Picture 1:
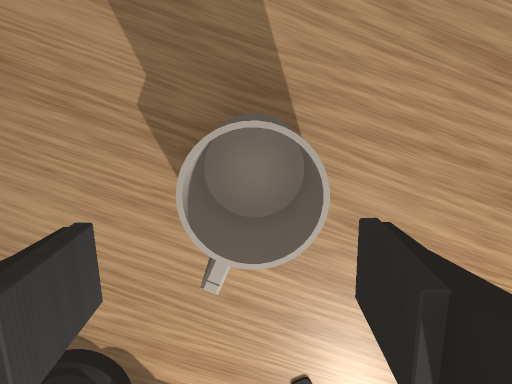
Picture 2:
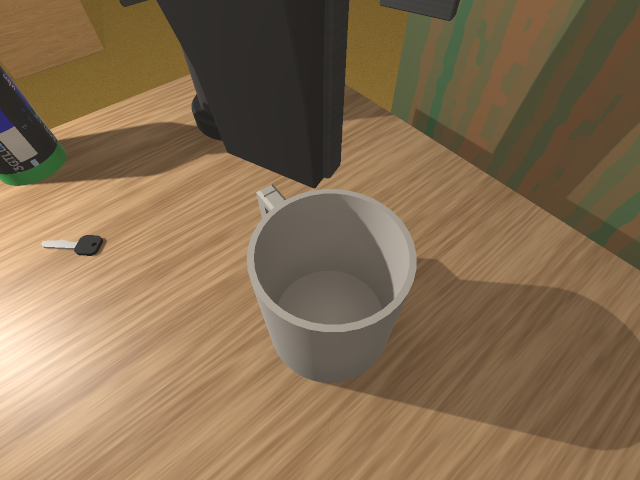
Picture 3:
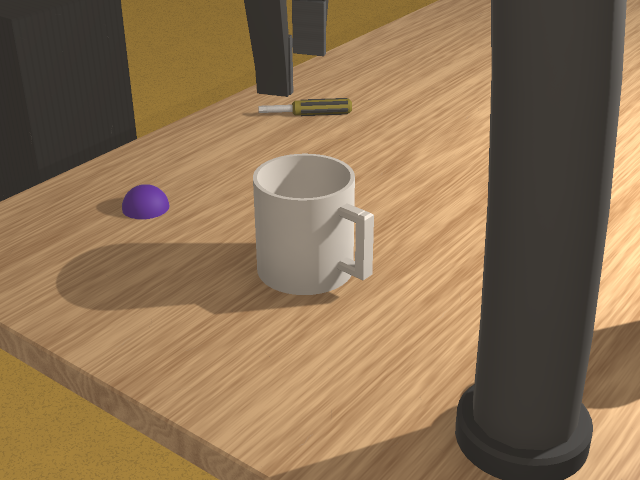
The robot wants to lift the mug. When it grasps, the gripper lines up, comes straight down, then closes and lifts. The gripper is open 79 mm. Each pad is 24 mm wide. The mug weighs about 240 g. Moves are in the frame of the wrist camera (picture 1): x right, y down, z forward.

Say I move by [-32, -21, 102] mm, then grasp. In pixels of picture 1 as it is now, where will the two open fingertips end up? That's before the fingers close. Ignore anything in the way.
[117, 194] and [253, 191]

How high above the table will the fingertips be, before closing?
79 mm

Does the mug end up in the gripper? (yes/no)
yes

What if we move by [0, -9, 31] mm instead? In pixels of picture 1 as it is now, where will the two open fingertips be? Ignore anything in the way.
[133, 224] and [336, 221]

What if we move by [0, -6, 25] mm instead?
[127, 235] and [338, 232]

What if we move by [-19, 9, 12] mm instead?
[56, 284] and [290, 280]
